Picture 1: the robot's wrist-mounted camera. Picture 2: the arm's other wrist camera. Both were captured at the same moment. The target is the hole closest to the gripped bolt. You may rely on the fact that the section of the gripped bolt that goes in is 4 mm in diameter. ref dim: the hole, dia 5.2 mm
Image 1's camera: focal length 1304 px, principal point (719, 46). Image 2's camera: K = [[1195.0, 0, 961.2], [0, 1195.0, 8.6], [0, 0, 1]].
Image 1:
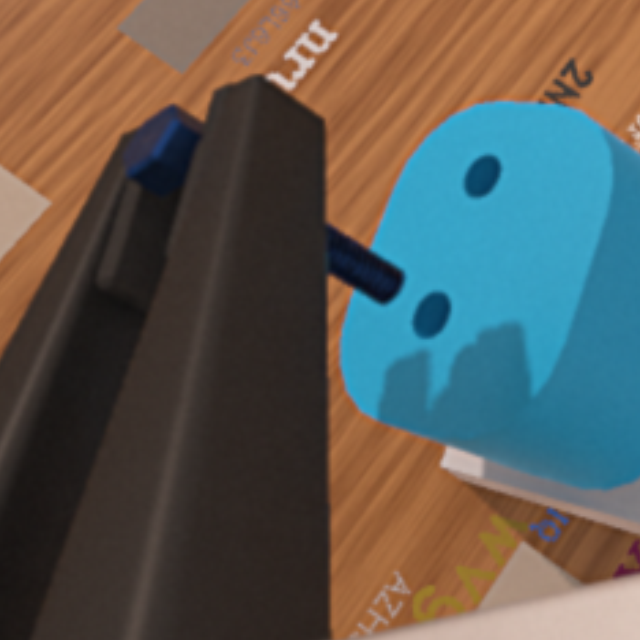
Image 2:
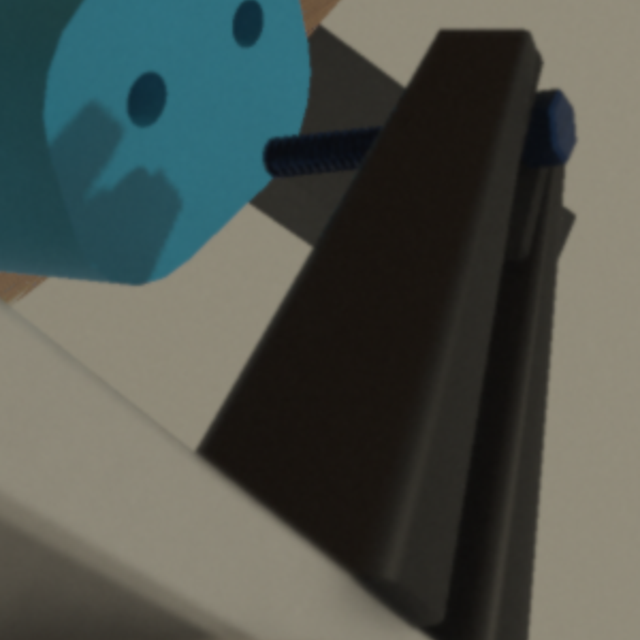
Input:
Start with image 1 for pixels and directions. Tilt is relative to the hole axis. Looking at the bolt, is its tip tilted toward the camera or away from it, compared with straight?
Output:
toward
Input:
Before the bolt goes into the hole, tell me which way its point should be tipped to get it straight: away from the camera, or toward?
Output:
Away
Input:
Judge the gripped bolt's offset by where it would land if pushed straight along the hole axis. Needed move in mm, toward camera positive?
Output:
-5.0 mm
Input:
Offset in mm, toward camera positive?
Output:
5.0 mm
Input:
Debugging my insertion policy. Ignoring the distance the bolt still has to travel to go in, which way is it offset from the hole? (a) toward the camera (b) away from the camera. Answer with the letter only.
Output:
a
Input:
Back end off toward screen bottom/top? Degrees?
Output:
Toward screen top, 5.6°
